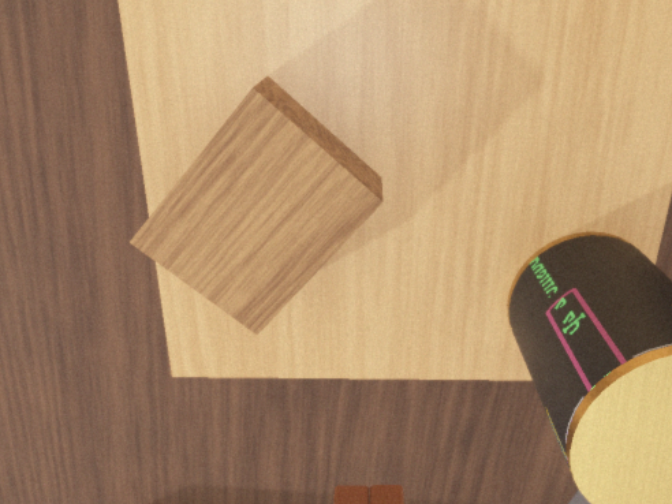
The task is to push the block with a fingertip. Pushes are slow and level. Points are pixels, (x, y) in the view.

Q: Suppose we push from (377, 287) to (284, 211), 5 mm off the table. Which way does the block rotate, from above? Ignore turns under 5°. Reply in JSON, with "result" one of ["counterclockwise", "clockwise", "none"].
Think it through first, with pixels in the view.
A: In the view, it goes mostly left.
The center of mass is at (262, 208). Projected to the push's height, it's at (267, 198).
The push's line passes through the center of mass.
Pushing left, through the center of mass, slides it with almost no turn.
Answer: {"result": "none"}
